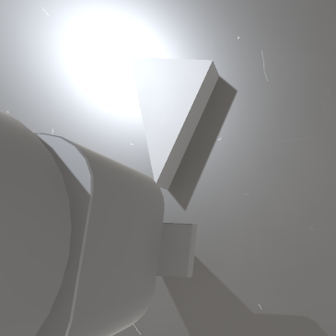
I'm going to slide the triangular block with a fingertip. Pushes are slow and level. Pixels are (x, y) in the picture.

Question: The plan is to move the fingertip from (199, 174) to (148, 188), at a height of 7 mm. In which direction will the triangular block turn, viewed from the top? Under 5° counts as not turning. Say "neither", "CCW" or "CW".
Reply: CW
